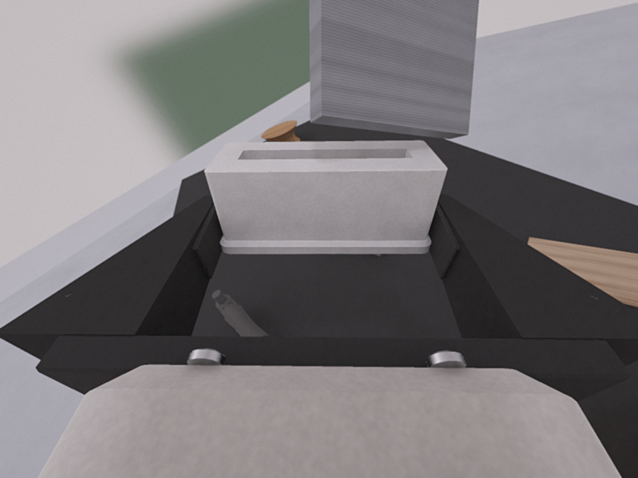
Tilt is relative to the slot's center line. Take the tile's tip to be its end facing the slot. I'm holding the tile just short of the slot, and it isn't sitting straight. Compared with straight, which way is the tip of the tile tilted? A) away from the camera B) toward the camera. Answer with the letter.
B
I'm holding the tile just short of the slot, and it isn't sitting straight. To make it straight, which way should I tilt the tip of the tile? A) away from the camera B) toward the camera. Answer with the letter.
A
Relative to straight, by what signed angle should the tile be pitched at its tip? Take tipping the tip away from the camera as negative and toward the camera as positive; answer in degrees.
-29.3°
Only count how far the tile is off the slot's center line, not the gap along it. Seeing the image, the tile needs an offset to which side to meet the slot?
The left
